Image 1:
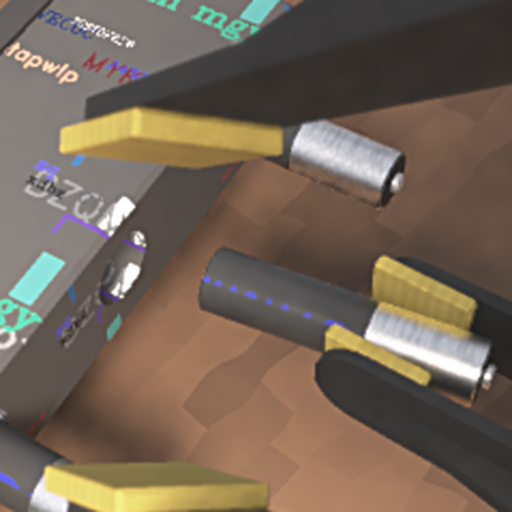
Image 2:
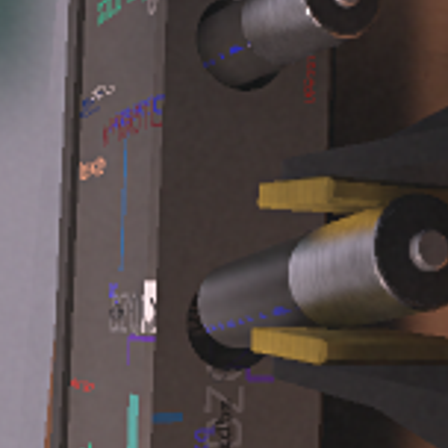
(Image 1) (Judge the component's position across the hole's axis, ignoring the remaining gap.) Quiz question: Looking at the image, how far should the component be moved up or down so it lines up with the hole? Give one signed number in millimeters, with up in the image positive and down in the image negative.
-5 mm

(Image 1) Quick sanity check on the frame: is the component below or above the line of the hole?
Above

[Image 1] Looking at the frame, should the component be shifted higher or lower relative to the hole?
Lower

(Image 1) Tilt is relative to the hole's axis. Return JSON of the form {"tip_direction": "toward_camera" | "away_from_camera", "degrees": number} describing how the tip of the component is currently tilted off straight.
{"tip_direction": "toward_camera", "degrees": 2.8}

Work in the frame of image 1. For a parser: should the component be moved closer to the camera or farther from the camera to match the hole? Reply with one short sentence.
It should be moved farther from the camera.

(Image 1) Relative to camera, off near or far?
Near

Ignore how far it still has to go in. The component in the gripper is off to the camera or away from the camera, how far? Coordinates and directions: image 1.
To the camera, 4 mm.

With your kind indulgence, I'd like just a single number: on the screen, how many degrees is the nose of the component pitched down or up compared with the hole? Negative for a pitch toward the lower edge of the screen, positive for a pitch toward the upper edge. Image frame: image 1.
-5.9°

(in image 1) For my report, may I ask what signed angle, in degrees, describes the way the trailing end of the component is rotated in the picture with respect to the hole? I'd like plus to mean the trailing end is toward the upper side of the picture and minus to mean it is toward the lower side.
+5.9°
